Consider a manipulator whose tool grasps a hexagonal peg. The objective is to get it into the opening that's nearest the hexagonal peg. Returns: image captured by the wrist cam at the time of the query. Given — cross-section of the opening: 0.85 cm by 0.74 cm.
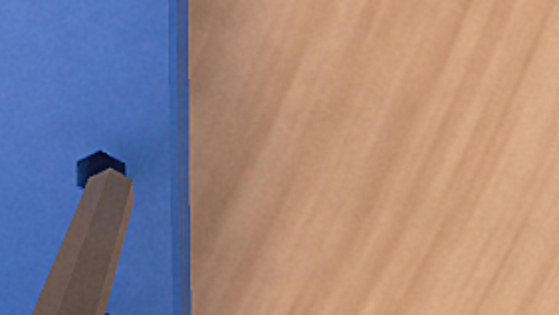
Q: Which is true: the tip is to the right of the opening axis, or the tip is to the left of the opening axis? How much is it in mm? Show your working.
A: Tip at (111, 190), opening at (101, 175)
Gap along the axis ≈ 7.9 mm
Pushed straight in, it lands at (117, 170)
Its miss has a component of 14.0 px to the right
Scale that way ≈ 6.48 px/mm
Offset = 14.0 / 6.48 = 2.2 mm
Answer: 2.2 mm right
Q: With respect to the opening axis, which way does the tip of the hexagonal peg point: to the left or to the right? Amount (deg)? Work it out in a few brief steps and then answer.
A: Tip at (111, 190)
30 mm back along its center line: (77, 291)
If it were straight, that would be at (77, 291)
The difference has a component of 0.1 px to the right
At about 9.01 px/mm, that's 0.1 / 9.01 = 0.0 mm
Its back end leans asin(0.0 / 30) = 0° that way
Answer: 0°
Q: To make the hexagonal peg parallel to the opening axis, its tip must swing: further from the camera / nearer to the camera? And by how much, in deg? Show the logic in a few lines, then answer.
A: If it were straight, the hexagonal peg would be seen about 25° from end-on
It's seen about 25° from end-on
Its back end leans 25 - 25 = 0°
Answer: 0°
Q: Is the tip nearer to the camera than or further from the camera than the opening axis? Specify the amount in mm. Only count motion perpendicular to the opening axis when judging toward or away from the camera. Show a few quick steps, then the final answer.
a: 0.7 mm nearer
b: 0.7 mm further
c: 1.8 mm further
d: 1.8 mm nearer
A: Tip at (111, 190), opening at (101, 175)
Gap along the axis ≈ 7.9 mm
Pushed straight in, it lands at (117, 170)
Its miss has a component of 10.4 px nearer to the camera
Scale that way ≈ 5.65 px/mm
Offset = 10.4 / 5.65 = 1.8 mm
Answer: d
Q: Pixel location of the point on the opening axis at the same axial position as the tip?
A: (93, 195)
